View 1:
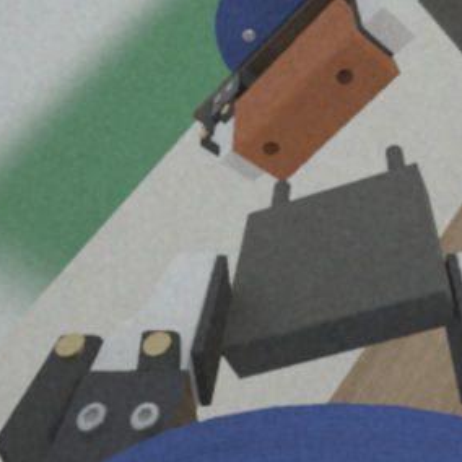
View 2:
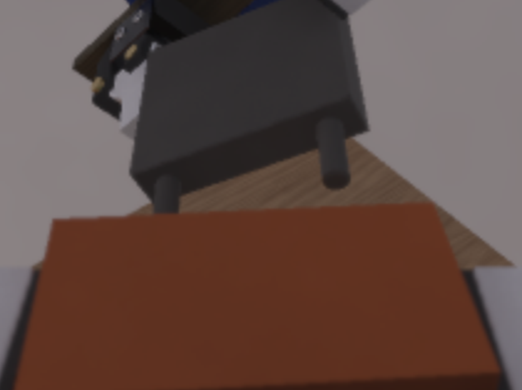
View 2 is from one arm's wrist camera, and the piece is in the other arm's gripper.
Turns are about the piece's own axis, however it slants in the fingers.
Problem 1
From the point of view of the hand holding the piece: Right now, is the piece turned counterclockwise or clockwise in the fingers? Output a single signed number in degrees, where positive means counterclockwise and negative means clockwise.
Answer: 21
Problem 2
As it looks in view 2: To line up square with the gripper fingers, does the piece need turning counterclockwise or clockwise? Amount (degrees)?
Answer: counterclockwise, 21 degrees
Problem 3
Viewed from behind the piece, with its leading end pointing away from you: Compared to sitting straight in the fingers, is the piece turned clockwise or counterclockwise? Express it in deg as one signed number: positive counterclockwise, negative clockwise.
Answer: 21
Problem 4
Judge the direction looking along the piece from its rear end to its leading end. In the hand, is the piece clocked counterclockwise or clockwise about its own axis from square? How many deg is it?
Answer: counterclockwise, 21 degrees
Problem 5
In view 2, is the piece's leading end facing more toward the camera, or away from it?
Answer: toward
